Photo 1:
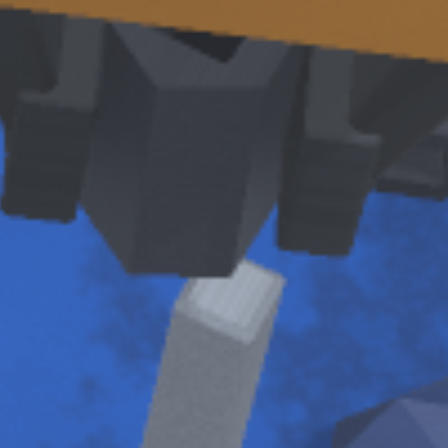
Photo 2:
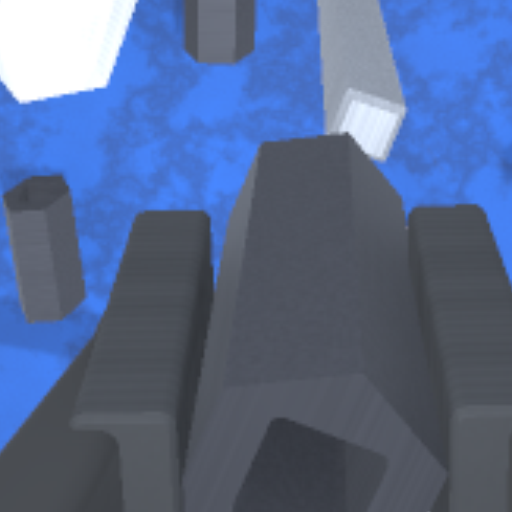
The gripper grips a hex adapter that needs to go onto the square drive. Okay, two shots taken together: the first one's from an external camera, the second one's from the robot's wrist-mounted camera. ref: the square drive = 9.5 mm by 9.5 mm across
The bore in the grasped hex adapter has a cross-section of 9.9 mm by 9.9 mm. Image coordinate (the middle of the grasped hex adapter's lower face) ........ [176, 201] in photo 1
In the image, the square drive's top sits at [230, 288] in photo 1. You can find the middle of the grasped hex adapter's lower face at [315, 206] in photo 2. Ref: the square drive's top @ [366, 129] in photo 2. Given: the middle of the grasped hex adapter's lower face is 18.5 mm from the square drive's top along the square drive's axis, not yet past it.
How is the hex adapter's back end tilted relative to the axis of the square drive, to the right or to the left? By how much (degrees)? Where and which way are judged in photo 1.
2 degrees left

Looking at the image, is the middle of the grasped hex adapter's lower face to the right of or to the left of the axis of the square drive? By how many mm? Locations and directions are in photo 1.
7.8 mm left

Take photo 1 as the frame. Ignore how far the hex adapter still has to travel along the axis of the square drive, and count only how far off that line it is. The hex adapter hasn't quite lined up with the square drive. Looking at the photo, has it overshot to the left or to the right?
It has overshot to the left.

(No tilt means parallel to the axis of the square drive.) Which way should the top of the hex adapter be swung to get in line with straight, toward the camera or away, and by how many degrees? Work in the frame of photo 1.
Toward the camera, 2°

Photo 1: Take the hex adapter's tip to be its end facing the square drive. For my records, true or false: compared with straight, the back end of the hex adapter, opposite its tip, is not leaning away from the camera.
False

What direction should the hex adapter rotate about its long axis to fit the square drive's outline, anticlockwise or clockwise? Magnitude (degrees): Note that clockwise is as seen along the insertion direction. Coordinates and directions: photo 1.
2 degrees anticlockwise

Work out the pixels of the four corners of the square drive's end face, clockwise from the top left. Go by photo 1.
[214, 244], [278, 276], [247, 332], [182, 300]

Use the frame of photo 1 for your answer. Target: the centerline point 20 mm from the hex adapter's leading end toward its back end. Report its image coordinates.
[191, 105]

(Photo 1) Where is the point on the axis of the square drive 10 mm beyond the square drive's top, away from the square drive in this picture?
[241, 247]

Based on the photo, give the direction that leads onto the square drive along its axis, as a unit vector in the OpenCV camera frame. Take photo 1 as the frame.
[-0.02, 0.44, 0.90]

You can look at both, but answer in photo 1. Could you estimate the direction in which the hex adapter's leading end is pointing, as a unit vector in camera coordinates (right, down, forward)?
[0.01, 0.49, 0.87]

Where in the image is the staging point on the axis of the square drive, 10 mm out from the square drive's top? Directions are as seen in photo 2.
[372, 167]

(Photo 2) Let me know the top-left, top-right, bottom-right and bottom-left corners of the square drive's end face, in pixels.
[351, 97], [401, 114], [382, 160], [332, 144]

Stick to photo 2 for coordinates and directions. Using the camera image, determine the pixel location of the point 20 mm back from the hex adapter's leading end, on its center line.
[312, 318]

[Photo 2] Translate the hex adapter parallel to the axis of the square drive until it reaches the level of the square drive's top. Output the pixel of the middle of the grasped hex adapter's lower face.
[312, 130]

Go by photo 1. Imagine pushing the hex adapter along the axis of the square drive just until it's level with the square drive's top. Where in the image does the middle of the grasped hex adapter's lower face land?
[159, 279]

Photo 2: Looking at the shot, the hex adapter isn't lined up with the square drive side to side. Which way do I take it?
Right
